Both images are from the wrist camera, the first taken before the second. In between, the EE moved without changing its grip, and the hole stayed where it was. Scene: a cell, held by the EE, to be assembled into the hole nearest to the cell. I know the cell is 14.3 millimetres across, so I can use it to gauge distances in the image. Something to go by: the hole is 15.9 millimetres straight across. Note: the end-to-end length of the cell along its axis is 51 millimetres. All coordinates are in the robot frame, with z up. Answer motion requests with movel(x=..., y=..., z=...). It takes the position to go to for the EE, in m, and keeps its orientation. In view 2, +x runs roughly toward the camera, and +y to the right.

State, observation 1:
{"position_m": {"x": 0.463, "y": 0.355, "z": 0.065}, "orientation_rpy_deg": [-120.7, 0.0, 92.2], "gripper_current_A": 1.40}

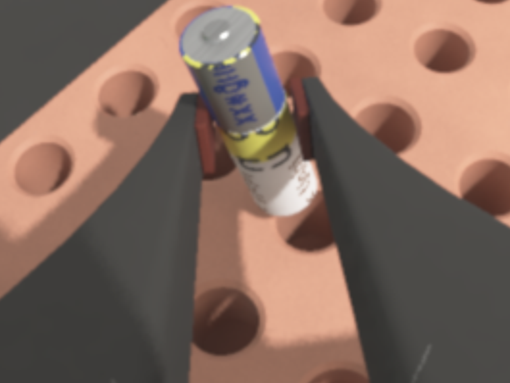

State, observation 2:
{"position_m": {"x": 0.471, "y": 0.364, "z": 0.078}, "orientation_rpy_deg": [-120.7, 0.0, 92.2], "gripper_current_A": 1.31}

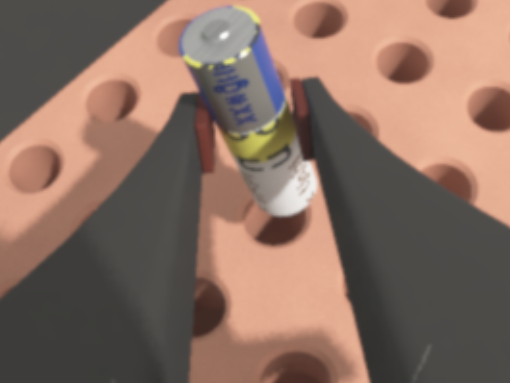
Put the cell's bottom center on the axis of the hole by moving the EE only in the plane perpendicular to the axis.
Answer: movel(x=0.468, y=0.361, z=0.078)

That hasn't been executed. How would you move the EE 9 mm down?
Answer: movel(x=0.471, y=0.364, z=0.069)

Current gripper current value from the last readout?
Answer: 1.31 A

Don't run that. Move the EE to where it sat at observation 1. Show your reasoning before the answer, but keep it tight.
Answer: Now at {"x": 0.471, "y": 0.364, "z": 0.078}
Move by {"x": -0.008, "y": -0.009, "z": -0.013}
x: 0.471 - 0.008 = 0.463
y: 0.364 - 0.009 = 0.355
z: 0.078 - 0.013 = 0.065
=> movel(x=0.463, y=0.355, z=0.065)
